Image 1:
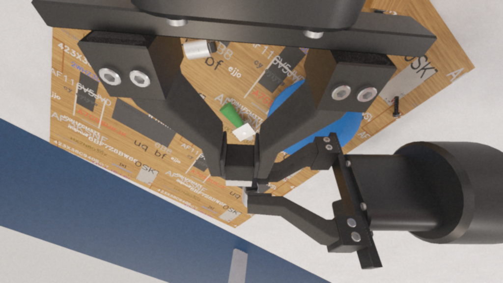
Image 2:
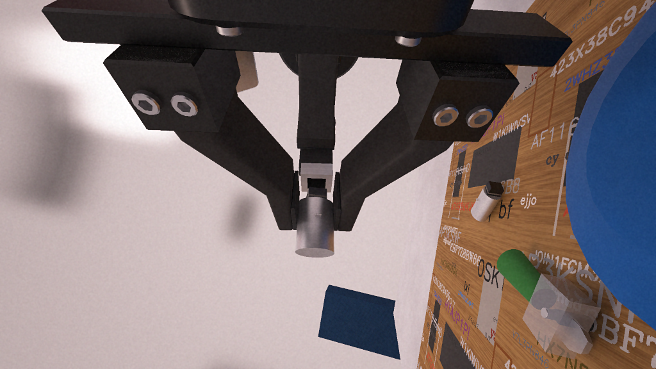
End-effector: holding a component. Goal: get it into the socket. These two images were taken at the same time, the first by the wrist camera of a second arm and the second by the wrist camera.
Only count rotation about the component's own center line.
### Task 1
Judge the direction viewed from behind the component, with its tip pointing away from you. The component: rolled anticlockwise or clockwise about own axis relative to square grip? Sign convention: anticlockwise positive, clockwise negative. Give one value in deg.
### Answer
-10
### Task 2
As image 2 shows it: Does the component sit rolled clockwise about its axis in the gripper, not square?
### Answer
yes
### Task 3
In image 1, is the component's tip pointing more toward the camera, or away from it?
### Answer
toward
